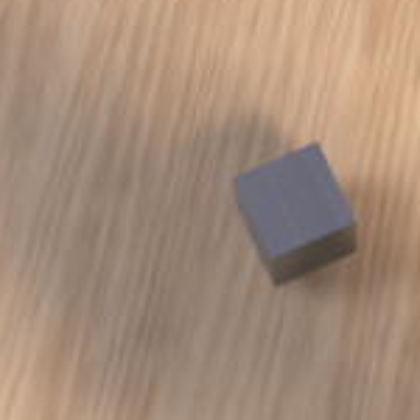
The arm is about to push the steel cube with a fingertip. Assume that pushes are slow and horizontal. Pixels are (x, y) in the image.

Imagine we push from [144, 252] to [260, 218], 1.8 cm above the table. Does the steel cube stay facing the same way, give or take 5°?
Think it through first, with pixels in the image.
In the image, it goes mostly right.
The center of mass is at [295, 215]. Projected to the push's height, it's at [294, 207].
The push's line passes through the center of mass.
Pushing right, through the center of mass, slides it with almost no turn.
Answer: Yes.
